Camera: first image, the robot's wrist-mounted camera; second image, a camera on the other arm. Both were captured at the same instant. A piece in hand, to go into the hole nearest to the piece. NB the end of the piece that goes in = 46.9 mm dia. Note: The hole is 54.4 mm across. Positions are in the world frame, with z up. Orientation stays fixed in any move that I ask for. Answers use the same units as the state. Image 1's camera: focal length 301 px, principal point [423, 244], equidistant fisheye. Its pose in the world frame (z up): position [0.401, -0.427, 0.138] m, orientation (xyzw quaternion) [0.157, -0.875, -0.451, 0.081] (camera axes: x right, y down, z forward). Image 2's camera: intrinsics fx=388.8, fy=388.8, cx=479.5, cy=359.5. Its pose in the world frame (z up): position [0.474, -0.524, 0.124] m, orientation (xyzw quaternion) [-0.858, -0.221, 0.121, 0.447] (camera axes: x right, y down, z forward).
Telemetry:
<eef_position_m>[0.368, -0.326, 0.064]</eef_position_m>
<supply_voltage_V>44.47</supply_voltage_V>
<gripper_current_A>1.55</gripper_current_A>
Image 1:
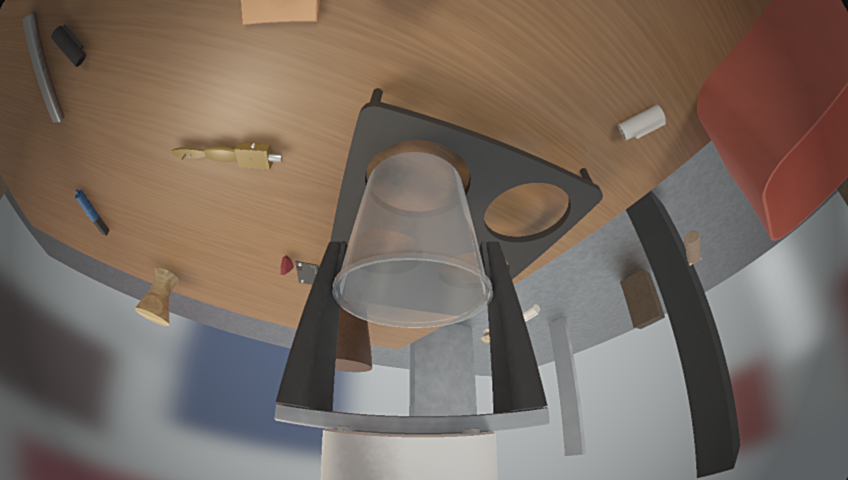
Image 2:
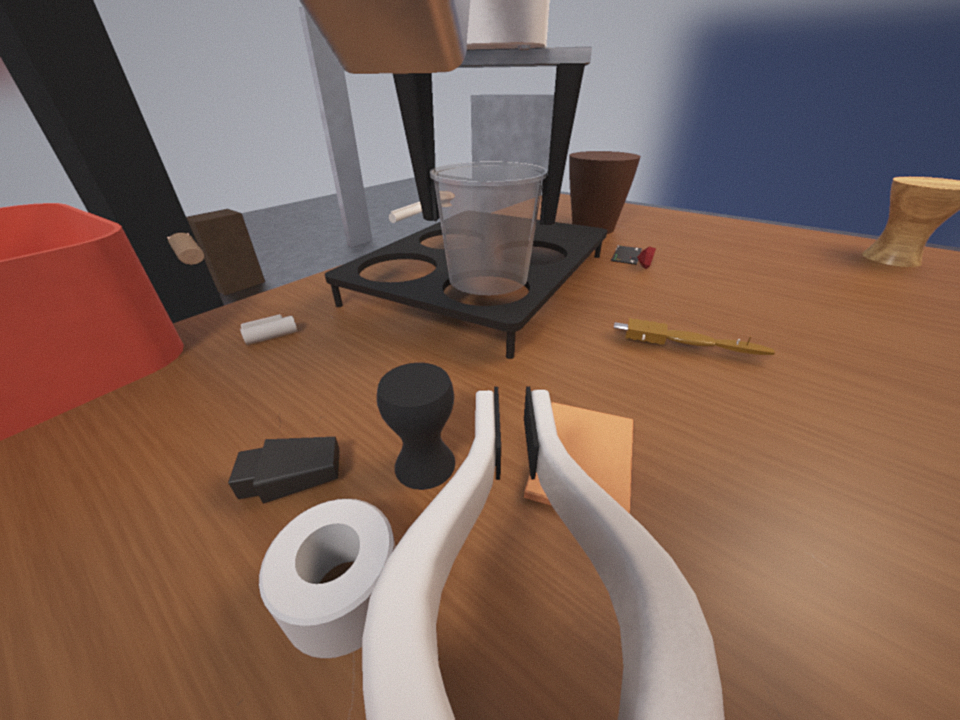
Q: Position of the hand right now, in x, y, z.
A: [0.368, -0.326, 0.064]
